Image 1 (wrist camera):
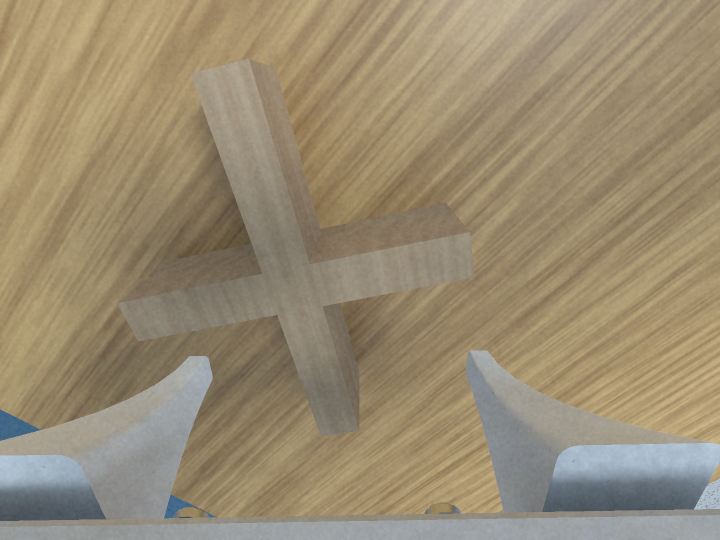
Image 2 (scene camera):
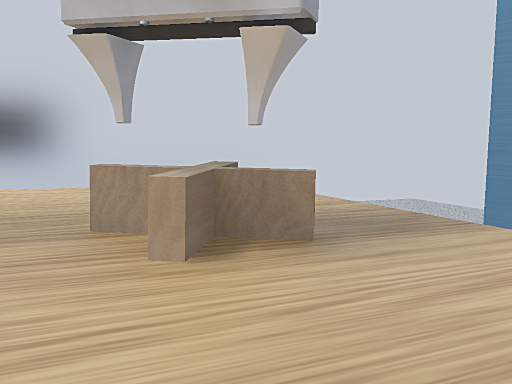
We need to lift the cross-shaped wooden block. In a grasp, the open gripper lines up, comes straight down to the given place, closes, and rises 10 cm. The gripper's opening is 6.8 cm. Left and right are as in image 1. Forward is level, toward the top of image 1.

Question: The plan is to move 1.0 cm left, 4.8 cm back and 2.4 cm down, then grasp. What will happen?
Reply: It's held firmly, and lifts cleanly.

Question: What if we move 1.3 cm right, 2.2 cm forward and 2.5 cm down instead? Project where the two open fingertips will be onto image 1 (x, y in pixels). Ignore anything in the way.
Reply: (269, 254) and (496, 249)

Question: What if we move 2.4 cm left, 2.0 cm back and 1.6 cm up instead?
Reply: (103, 475) and (376, 470)
